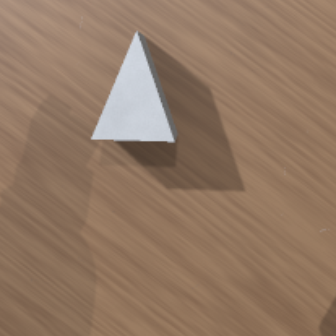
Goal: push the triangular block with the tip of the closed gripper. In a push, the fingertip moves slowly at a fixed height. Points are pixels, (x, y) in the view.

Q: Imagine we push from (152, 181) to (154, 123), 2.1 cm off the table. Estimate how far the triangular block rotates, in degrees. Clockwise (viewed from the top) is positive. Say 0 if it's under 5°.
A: -24
